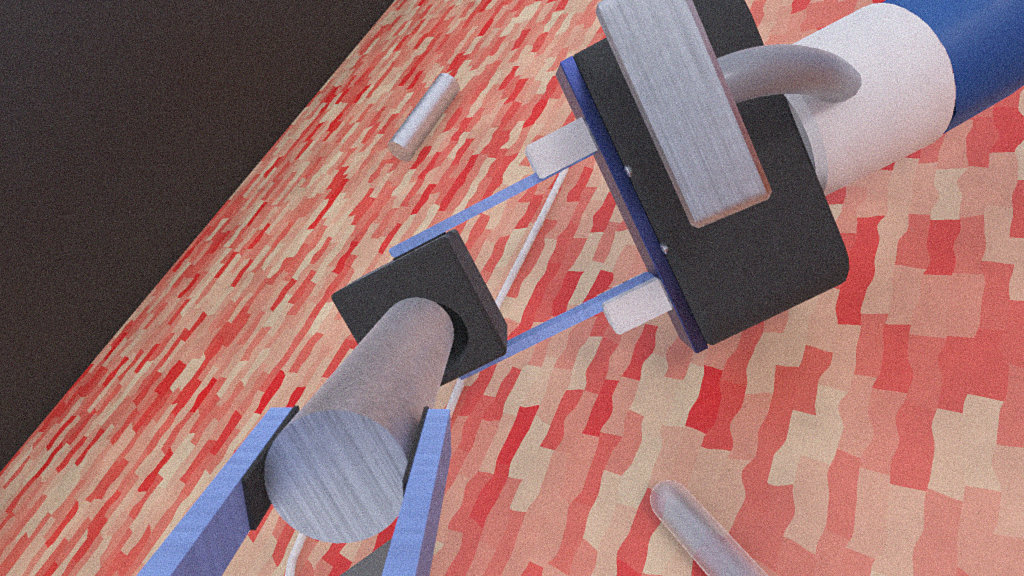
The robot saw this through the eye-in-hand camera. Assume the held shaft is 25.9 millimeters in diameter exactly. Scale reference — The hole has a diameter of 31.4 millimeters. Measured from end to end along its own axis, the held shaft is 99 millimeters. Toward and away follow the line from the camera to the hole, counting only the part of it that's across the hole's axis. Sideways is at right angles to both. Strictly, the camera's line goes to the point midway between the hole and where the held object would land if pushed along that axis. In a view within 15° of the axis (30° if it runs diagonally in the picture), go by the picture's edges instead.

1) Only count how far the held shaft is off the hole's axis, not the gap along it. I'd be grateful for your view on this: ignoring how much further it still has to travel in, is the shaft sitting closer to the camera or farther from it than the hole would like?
closer
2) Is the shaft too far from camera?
No
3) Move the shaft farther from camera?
Yes
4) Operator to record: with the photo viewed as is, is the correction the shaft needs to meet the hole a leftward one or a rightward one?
Rightward
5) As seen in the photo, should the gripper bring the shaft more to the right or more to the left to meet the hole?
It should bring it more to the right.
